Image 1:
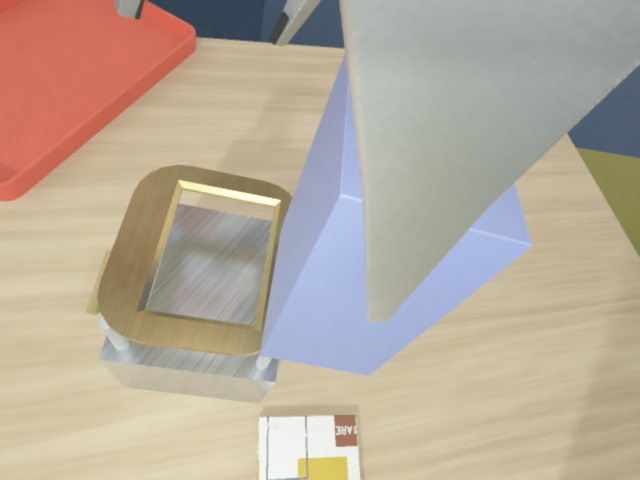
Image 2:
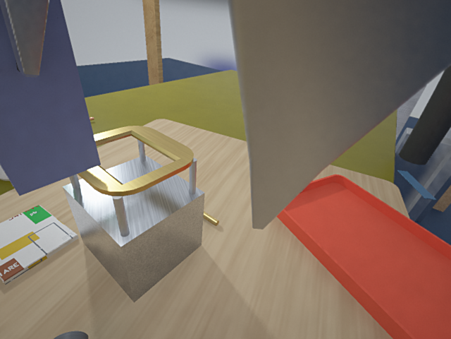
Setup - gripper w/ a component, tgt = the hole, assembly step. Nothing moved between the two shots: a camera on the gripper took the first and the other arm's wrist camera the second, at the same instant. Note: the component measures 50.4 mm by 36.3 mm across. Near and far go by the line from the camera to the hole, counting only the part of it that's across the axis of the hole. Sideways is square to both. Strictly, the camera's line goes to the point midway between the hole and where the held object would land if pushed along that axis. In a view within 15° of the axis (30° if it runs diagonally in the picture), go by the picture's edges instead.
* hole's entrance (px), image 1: (216, 250)
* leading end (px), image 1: (321, 296)
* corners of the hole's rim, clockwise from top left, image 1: (182, 185), (275, 203), (255, 324), (144, 307)
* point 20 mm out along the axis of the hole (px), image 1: (217, 223)
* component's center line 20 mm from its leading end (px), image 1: (339, 268)
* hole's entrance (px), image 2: (127, 152)
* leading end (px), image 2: (44, 154)
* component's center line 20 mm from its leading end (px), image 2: (30, 121)
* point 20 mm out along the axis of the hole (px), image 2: (123, 123)
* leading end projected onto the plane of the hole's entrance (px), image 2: (48, 166)
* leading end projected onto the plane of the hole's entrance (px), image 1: (316, 303)
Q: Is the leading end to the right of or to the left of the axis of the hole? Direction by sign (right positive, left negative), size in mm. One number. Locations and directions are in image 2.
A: -42.0
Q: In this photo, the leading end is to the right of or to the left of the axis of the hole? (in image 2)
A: left
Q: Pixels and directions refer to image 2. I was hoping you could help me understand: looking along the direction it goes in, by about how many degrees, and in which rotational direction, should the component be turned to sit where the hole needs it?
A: 1.7° counterclockwise
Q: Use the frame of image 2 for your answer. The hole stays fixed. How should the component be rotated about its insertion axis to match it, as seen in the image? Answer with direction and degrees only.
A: counterclockwise 1.7 degrees
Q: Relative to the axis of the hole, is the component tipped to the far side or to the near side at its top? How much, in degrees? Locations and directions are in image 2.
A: 6.5° to the near side
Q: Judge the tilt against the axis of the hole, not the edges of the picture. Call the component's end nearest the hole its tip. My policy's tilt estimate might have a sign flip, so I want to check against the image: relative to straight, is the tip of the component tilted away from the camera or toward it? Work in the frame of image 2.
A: The tip is tilted away from the camera.
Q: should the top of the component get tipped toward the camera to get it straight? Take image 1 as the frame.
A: yes
